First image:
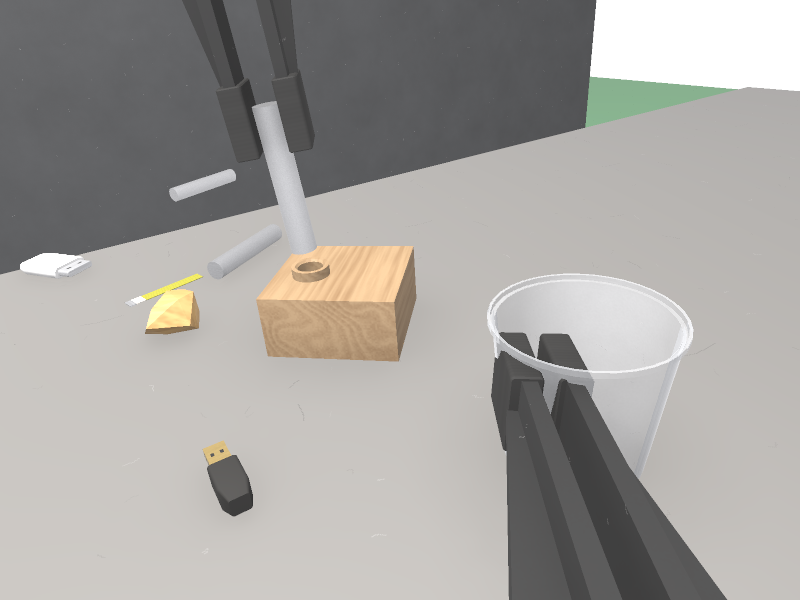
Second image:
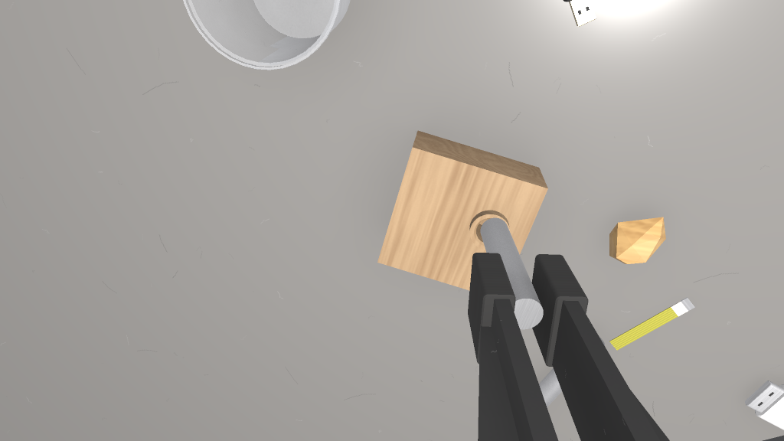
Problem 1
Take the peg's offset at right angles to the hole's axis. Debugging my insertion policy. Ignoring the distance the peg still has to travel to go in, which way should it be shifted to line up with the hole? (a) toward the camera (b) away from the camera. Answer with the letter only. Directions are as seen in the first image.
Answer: b

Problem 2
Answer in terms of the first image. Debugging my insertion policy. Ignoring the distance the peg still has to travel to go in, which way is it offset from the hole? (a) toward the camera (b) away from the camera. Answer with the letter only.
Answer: a

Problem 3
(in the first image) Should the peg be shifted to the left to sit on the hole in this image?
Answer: No

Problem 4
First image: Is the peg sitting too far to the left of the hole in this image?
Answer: Yes

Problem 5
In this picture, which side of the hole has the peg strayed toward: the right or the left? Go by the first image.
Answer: It has strayed toward the left.

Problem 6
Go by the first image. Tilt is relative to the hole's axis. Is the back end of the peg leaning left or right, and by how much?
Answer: Left, 6°

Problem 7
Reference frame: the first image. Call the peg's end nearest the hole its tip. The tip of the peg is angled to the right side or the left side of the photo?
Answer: It is angled to the right side.
